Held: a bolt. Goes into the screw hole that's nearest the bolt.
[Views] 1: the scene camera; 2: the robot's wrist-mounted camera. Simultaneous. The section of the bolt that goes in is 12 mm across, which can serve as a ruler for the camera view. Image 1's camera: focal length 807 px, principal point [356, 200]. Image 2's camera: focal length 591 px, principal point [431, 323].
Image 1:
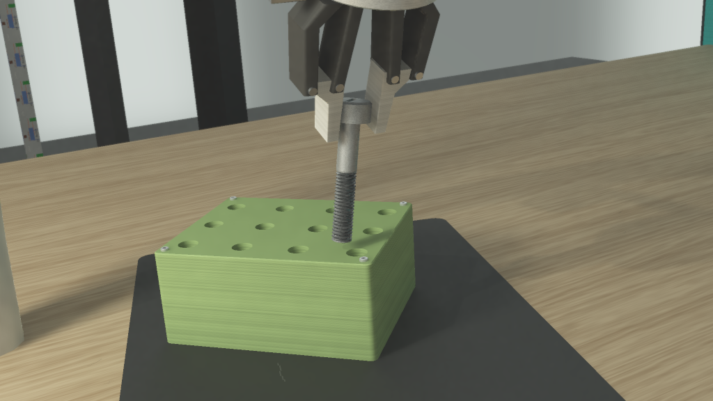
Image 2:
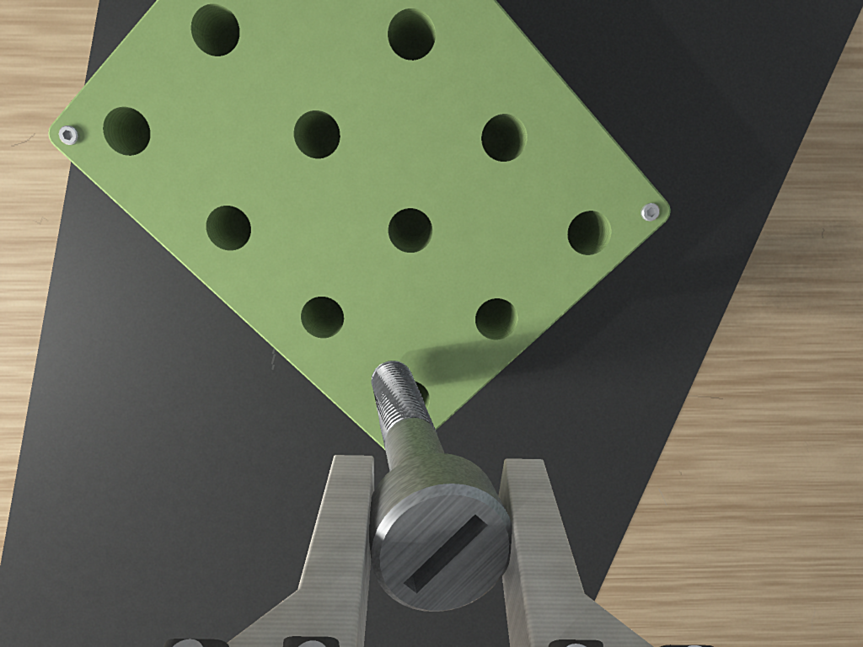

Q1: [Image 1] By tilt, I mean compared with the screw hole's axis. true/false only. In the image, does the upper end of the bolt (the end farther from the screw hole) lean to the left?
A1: false
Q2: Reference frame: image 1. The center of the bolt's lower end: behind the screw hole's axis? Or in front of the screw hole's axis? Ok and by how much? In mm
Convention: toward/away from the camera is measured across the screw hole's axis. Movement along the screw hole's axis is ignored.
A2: Behind, 5.3 mm
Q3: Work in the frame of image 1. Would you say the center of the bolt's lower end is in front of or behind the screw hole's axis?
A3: Behind
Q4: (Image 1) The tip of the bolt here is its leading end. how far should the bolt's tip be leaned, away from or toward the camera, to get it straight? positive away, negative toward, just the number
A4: +3°
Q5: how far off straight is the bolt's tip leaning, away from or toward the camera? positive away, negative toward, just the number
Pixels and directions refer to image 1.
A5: -3°
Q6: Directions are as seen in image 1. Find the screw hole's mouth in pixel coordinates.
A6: [356, 252]
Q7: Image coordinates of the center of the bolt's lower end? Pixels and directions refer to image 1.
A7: [341, 240]
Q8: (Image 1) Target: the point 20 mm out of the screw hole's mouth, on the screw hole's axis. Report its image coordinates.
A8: [354, 219]
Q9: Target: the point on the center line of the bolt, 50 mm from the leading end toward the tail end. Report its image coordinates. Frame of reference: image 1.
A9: [347, 154]
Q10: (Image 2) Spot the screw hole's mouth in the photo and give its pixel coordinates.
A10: [409, 400]
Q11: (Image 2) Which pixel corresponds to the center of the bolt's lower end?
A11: [392, 379]
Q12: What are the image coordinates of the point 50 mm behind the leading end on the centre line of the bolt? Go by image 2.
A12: [417, 462]
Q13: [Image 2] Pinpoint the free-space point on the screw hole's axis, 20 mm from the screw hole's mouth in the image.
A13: [408, 427]
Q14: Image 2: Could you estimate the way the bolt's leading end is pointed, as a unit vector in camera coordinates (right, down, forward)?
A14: [-0.17, -0.25, 0.95]
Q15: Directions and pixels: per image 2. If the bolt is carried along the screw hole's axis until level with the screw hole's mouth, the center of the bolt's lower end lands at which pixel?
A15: [392, 372]
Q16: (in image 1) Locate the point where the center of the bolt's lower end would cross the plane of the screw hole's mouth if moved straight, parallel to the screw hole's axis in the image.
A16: [342, 249]
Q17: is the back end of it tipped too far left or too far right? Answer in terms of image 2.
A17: right
